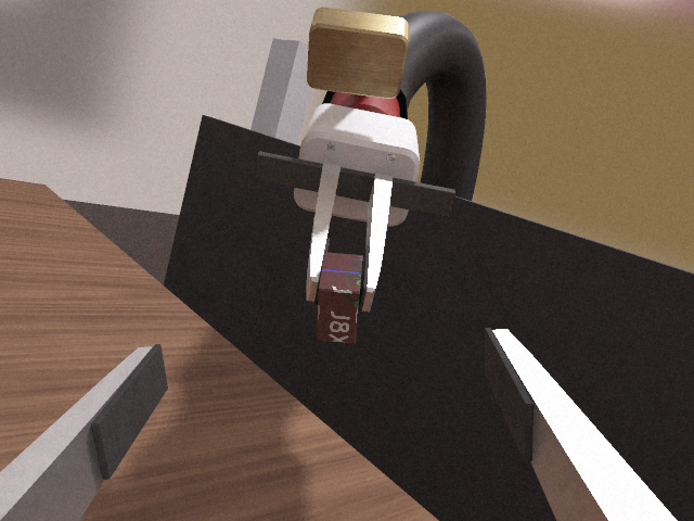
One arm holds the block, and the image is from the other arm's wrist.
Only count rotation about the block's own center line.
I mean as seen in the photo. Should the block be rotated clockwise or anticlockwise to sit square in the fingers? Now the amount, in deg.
7 degrees clockwise
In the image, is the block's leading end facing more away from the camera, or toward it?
Toward
